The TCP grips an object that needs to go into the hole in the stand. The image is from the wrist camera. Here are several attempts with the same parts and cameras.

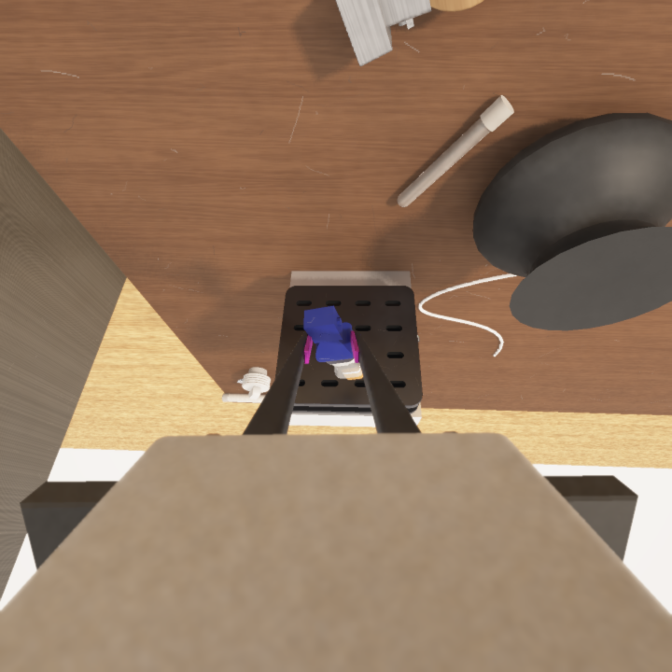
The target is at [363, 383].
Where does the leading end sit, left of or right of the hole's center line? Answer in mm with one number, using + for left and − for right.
5.4

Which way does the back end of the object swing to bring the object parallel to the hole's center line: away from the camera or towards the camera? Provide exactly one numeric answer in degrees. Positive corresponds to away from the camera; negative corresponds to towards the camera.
0.9

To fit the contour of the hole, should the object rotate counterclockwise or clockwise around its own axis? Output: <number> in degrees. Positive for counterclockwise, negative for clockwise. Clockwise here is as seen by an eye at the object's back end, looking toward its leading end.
-2.6

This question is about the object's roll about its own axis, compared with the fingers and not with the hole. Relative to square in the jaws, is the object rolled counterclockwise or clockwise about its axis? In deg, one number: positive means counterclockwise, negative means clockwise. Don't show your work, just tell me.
0.0

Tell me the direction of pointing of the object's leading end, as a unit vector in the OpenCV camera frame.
[0.27, 0.46, 0.85]

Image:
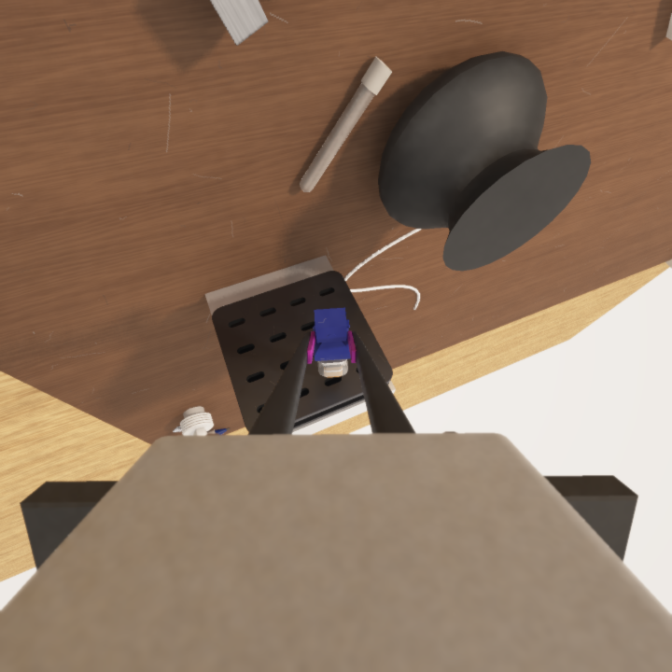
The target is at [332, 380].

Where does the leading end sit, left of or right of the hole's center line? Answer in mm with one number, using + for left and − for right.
-0.1

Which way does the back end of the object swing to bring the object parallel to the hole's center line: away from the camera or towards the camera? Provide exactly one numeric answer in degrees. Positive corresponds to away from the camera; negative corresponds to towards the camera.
0.9

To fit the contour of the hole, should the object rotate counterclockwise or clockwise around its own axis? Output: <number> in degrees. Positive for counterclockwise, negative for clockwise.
19.1

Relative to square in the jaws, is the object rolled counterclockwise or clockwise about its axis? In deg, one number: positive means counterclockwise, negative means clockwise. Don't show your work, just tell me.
3.5

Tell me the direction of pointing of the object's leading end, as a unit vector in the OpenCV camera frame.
[0.01, 0.44, 0.90]

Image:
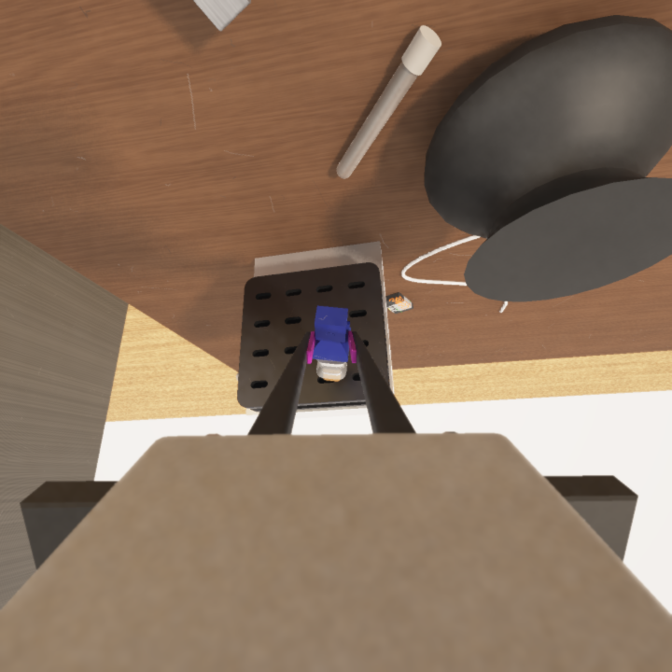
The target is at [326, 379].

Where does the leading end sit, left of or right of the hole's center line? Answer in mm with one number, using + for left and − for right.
-4.0

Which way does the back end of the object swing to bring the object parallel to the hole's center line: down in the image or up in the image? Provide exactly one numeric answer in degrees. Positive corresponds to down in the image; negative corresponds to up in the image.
8.1

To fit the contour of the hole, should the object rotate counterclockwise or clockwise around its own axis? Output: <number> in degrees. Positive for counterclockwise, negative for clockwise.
7.3

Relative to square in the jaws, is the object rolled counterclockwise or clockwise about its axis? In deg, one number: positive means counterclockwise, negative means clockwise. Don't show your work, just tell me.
-7.0

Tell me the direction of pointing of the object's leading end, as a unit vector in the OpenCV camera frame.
[-0.01, 0.48, 0.88]

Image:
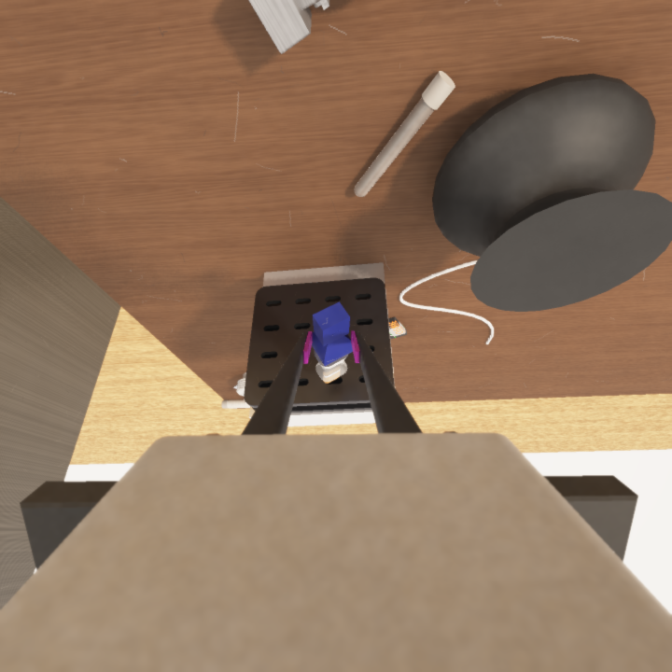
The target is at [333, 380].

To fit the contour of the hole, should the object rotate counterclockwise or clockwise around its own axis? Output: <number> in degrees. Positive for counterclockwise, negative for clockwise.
-29.8

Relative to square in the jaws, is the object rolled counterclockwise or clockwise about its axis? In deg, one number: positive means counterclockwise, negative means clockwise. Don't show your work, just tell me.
29.8

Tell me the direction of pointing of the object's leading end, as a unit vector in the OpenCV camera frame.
[-0.01, 0.48, 0.88]

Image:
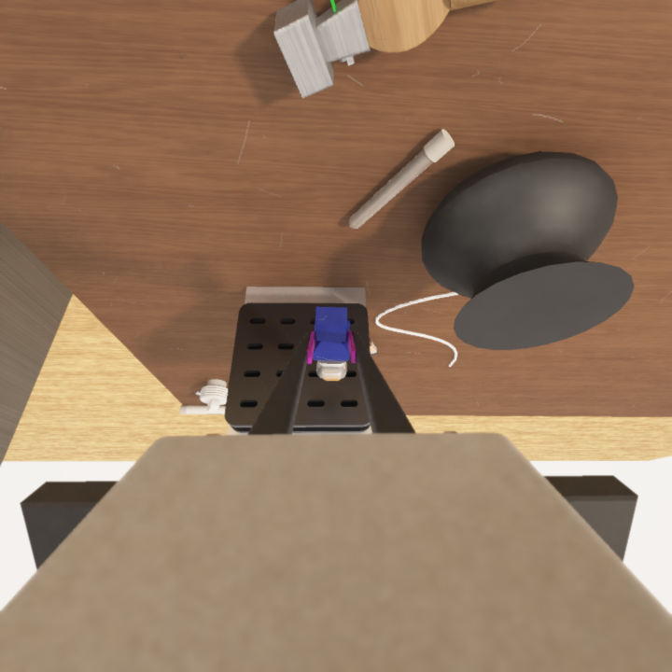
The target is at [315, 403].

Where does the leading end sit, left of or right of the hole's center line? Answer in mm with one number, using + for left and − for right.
-10.5

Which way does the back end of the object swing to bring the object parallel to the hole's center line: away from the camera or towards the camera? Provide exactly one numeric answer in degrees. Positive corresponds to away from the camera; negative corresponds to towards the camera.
0.2

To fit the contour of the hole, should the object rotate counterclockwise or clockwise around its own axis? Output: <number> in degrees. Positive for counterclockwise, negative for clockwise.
2.3

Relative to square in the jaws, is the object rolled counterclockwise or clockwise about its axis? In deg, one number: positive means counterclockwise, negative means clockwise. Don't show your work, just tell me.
-2.3

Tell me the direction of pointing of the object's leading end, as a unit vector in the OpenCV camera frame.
[-0.01, 0.48, 0.88]
